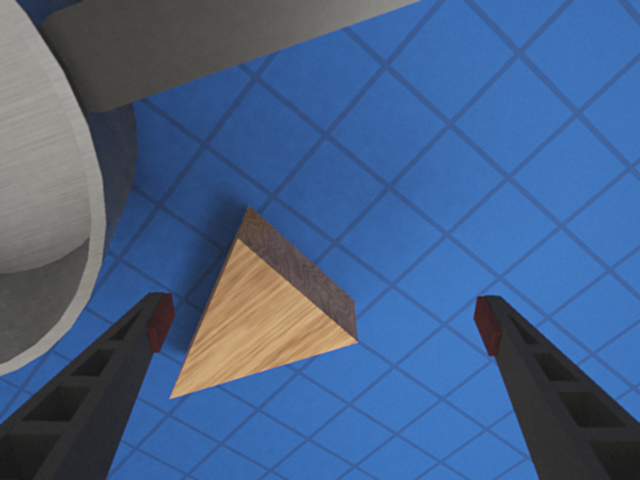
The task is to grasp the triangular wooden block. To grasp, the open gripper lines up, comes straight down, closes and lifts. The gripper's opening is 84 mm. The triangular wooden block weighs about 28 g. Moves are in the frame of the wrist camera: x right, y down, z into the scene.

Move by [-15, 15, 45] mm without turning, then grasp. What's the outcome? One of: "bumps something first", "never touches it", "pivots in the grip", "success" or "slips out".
success
